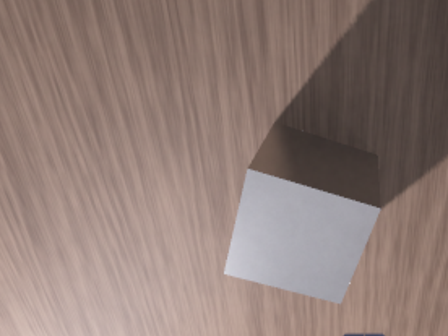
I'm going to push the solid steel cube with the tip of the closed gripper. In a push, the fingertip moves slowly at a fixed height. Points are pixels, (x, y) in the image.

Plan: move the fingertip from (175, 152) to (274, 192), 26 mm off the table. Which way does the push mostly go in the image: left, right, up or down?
right

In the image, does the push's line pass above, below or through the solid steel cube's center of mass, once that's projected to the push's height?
Through it

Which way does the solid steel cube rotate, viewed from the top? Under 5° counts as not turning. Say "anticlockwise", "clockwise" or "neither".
neither
